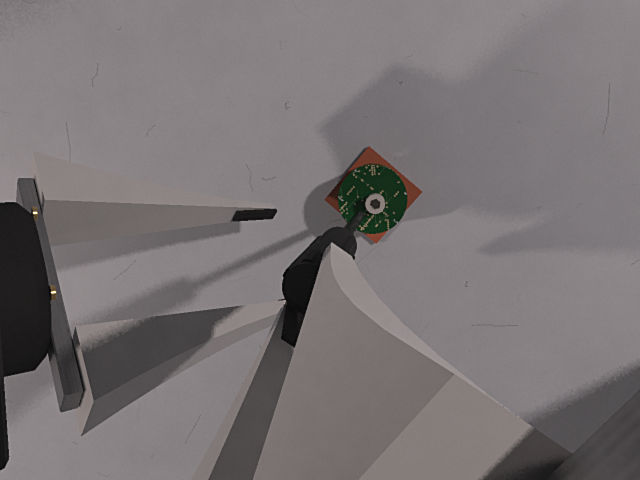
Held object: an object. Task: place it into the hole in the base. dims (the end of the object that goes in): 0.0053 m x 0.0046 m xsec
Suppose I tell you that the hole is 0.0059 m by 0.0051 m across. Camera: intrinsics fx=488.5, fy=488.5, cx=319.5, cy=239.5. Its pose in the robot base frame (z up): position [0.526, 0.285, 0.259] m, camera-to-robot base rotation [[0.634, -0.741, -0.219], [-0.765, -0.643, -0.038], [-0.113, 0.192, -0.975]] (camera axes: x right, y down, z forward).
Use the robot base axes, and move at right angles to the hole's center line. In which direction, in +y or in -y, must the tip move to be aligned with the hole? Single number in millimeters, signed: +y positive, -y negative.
-2
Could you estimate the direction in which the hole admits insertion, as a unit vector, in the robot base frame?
[0.00, 0.00, -1.00]
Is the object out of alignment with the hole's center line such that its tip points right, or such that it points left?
right
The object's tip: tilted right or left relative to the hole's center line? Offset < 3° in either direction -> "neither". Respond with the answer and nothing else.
right
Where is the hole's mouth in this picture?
(375, 204)
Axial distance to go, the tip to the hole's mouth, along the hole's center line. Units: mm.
Hard to tell when looking along the axis: probably 0 to 14 mm. A look from the side would help.
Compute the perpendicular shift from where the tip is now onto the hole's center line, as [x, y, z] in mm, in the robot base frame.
[9.5, -2.4, 0.0]
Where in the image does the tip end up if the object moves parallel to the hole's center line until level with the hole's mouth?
(359, 215)
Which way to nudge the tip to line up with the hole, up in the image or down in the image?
up
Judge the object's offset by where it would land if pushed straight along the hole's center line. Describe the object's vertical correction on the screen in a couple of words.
Move it up
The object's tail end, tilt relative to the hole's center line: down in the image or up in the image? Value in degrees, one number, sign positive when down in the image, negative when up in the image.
1
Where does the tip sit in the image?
(359, 215)
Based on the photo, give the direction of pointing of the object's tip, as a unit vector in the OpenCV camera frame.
[0.20, -0.21, 0.96]
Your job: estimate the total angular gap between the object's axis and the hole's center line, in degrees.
5°
